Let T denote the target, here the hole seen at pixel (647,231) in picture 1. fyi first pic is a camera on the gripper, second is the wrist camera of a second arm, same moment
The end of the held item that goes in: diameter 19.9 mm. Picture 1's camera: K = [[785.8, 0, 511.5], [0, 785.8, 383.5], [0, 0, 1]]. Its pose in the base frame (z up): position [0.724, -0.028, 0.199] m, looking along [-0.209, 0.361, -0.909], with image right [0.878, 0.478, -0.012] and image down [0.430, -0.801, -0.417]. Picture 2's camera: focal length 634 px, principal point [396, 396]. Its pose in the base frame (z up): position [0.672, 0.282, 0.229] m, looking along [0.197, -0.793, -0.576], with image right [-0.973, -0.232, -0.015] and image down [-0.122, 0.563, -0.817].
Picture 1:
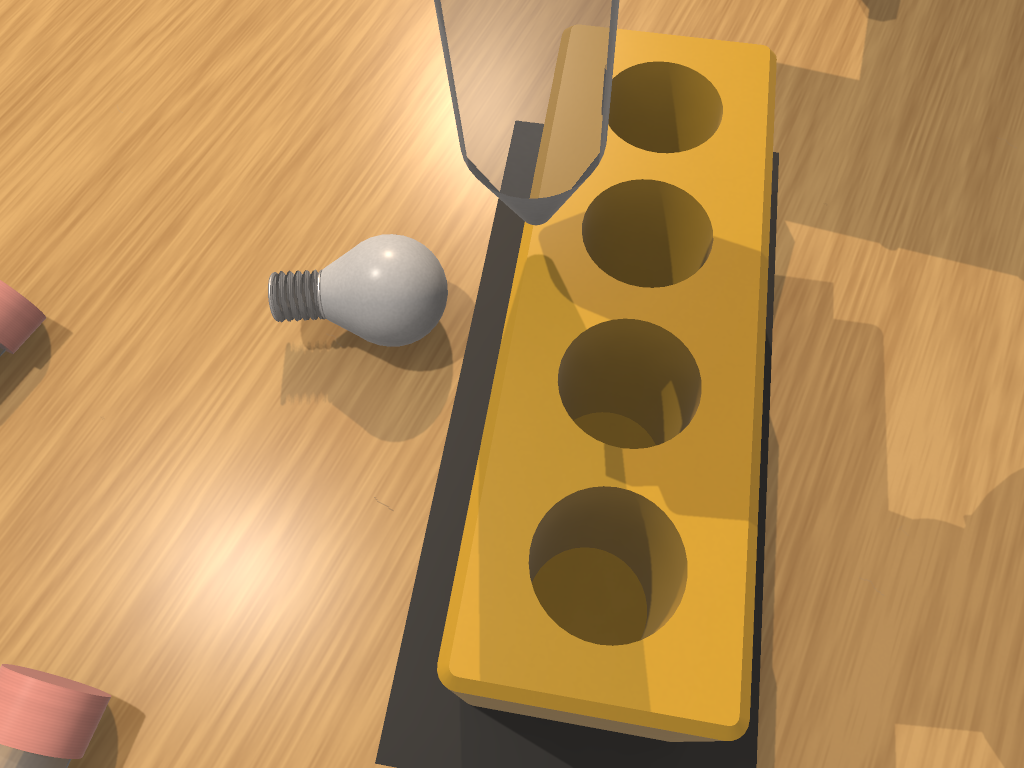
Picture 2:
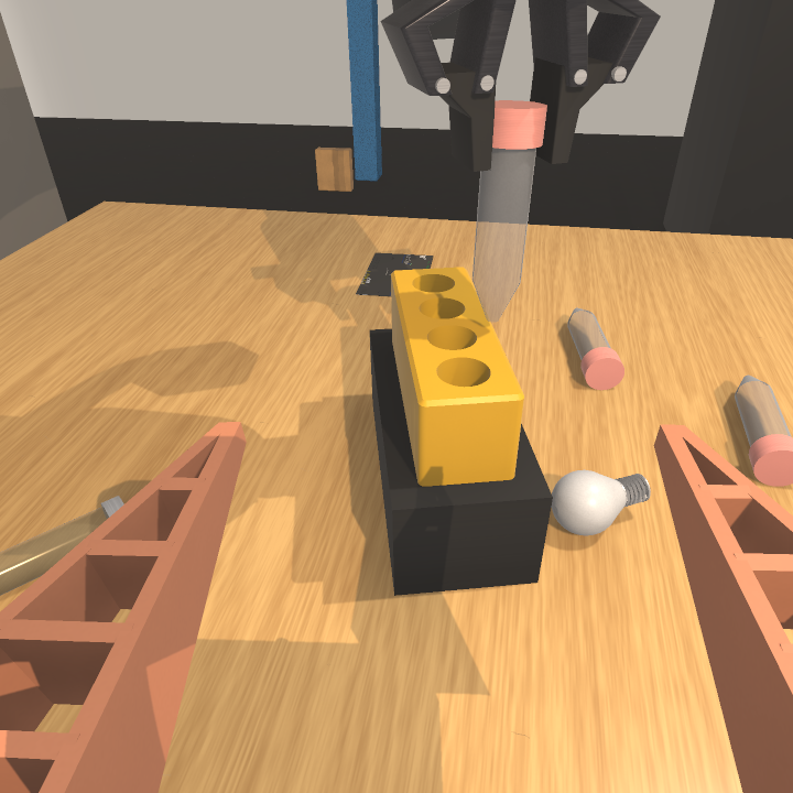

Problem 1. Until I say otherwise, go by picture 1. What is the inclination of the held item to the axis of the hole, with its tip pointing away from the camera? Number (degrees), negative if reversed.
3.6
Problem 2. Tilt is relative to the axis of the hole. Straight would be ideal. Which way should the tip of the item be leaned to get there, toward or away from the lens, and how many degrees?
Toward the lens, 3.6°
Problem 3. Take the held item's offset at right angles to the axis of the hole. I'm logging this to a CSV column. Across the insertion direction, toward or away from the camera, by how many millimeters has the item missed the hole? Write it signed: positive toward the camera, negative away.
3
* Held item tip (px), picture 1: [536, 211]
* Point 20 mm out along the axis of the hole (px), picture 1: [668, 146]
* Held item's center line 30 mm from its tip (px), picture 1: [530, 70]
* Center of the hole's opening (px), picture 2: [451, 337]
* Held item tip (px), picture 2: [492, 319]
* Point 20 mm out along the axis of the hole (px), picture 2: [453, 294]
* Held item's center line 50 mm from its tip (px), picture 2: [504, 201]
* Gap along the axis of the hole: 6 mm
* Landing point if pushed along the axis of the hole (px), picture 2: [491, 331]
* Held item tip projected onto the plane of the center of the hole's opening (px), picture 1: [535, 232]
